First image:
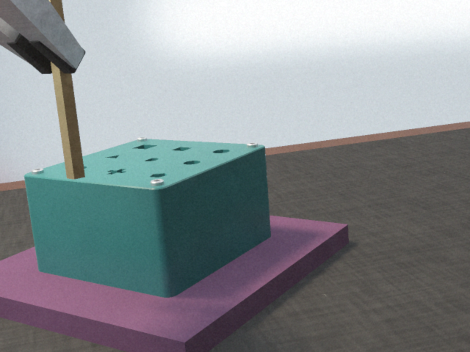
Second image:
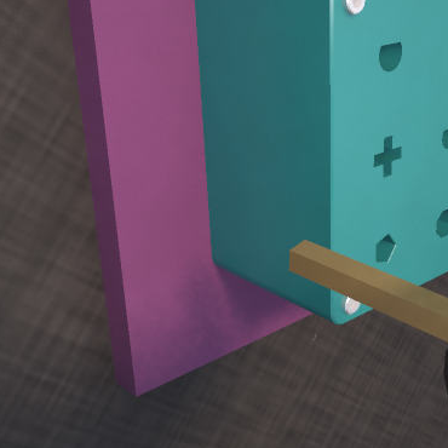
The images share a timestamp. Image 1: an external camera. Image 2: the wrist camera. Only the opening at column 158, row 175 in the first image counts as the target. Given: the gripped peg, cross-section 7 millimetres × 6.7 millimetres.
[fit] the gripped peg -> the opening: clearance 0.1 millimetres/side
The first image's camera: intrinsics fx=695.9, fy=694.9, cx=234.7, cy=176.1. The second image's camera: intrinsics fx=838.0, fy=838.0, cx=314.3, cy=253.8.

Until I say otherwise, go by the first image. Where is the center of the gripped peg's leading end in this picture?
(76, 177)
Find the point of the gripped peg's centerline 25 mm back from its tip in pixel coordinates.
(67, 111)
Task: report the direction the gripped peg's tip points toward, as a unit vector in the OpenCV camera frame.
[0.08, 0.97, 0.24]
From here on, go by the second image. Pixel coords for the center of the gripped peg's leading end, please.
(300, 257)
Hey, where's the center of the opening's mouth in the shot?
(385, 249)
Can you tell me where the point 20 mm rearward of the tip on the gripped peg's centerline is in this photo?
(373, 288)
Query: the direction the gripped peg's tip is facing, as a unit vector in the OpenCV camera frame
[-0.70, -0.29, 0.66]
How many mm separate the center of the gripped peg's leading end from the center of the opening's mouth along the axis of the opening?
7 mm
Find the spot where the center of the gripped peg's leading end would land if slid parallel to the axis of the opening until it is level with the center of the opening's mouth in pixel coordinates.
(277, 247)
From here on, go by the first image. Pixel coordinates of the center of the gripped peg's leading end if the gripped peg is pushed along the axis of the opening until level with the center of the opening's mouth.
(79, 194)
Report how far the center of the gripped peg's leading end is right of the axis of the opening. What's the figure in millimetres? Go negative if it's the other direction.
-32
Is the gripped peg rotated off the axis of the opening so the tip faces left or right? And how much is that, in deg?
0°
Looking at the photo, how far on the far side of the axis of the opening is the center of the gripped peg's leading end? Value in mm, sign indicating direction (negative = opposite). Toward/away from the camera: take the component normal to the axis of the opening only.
-17
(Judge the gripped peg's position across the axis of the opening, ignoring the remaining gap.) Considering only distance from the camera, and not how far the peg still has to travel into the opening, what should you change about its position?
Move it farther from the camera
